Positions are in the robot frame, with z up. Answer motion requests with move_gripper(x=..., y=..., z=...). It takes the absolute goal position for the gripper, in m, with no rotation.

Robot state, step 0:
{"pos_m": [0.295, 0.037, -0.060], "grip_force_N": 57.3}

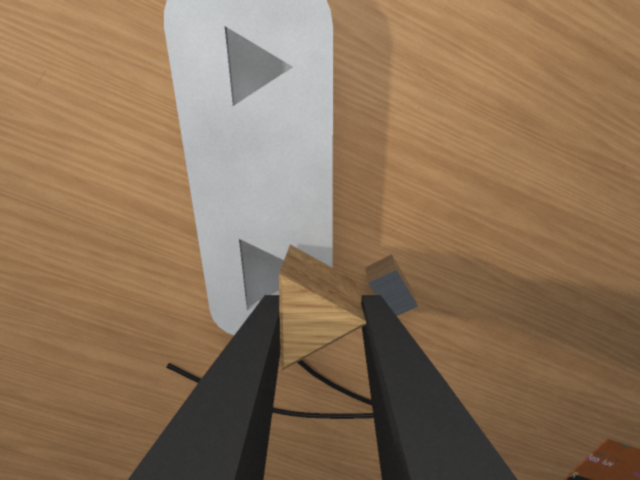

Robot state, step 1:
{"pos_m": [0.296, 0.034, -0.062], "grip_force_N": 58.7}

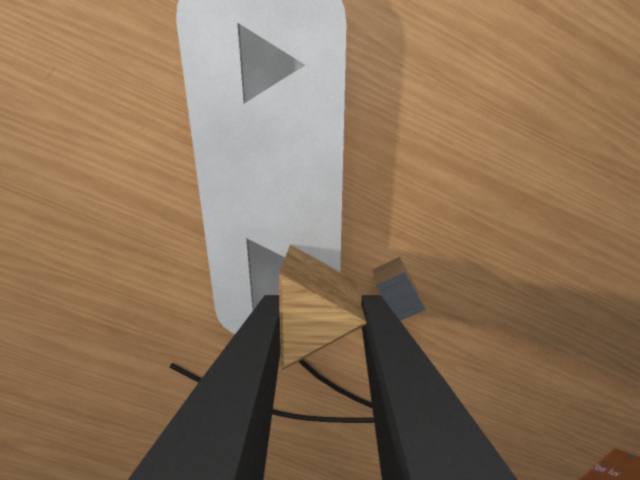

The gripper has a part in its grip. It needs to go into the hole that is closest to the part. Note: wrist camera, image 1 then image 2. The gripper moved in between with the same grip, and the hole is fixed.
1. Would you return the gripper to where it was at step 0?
move_gripper(x=0.295, y=0.037, z=-0.060)
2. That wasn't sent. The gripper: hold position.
move_gripper(x=0.296, y=0.034, z=-0.062)
